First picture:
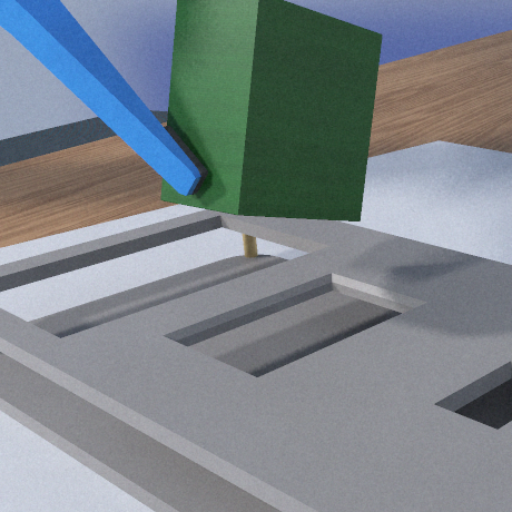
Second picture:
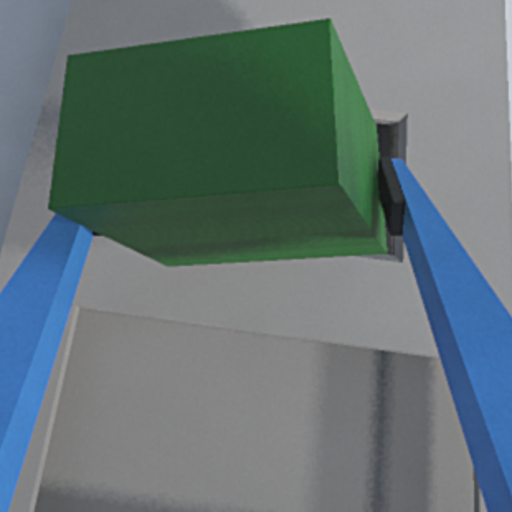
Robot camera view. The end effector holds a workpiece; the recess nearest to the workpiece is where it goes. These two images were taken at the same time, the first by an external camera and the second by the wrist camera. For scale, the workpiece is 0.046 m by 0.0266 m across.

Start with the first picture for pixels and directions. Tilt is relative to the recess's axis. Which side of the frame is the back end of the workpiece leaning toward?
Right

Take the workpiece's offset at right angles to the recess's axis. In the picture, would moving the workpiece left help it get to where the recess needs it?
No

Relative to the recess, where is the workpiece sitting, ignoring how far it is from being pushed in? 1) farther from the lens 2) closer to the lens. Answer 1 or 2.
1

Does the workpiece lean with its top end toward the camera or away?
away

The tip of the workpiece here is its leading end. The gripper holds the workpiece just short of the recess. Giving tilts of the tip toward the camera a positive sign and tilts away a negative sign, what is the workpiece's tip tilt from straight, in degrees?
+12°
